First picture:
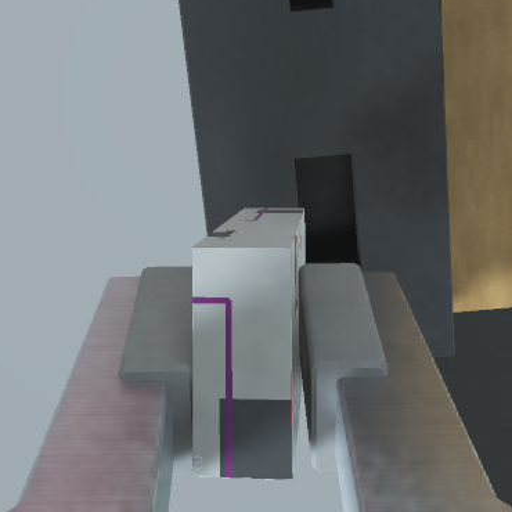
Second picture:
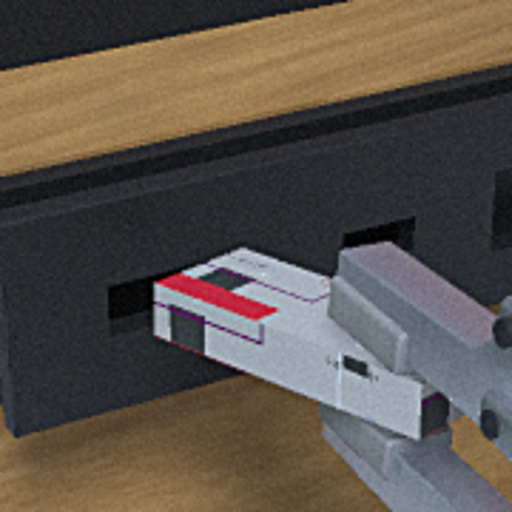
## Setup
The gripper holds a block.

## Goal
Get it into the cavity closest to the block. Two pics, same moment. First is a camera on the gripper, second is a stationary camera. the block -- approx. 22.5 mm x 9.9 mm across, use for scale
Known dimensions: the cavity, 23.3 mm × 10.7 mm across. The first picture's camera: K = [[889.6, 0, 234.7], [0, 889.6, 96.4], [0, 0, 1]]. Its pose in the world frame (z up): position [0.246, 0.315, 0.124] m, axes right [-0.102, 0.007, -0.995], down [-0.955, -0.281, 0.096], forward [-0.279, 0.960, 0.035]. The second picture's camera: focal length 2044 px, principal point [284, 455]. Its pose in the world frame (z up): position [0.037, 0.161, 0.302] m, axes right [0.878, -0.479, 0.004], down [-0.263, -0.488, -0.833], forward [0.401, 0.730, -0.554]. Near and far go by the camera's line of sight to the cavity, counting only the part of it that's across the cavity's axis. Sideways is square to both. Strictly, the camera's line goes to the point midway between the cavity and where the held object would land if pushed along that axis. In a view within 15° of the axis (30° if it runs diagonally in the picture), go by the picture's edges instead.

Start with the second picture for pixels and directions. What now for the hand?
Tilt the block's rear end 17.9° down in the image and 9.8° toward the camera, pivoting on its tip. Twist it 4.5° counterclockwise, as seen from its rear end. Shift the block 5 mm down in the image and 9 mm away from the camera. Then slide it straight in.
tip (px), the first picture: [275, 277]
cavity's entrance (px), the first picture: [328, 215]
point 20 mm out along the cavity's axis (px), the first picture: [340, 266]
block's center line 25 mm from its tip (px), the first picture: [264, 303]
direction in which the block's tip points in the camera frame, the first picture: [0.10, 0.06, 0.99]
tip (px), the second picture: [199, 291]
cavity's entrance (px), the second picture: [165, 297]
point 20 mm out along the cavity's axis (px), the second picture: [213, 345]
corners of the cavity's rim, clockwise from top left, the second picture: [107, 286], [220, 257], [221, 307], [109, 336]
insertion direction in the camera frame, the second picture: [-0.48, -0.49, 0.73]
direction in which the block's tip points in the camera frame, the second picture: [-0.75, -0.32, 0.58]
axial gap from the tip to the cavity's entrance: 18 mm
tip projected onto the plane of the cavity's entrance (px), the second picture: [155, 248]
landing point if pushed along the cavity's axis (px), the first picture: [271, 229]

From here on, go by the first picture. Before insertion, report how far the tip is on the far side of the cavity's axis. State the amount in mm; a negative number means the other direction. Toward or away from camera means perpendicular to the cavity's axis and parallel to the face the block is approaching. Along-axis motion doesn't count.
1

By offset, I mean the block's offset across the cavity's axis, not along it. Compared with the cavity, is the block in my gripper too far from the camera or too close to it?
It's too far from the camera.

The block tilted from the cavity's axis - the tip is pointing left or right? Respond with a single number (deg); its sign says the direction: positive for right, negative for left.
2.3
